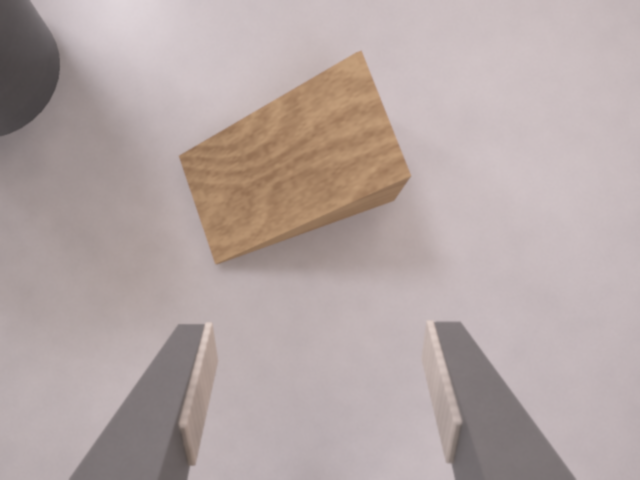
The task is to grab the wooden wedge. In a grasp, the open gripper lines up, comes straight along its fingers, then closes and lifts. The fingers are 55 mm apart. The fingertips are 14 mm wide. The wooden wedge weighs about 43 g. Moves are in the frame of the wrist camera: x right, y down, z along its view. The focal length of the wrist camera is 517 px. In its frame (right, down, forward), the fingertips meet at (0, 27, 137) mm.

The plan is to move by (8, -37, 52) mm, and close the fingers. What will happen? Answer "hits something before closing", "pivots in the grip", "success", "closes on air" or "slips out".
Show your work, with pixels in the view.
Open fingertips: (266, 210) and (416, 209)
Their height above the table: 15 mm
Way in: a finger hits the wooden wedge at (264, 232).
Answer: hits something before closing

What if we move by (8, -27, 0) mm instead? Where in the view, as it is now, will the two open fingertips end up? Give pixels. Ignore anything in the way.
(246, 238) and (453, 237)

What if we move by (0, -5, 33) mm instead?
(235, 307) and (402, 306)

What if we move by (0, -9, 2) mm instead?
(217, 306) and (422, 304)

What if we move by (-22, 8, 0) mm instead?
(134, 370) and (342, 368)
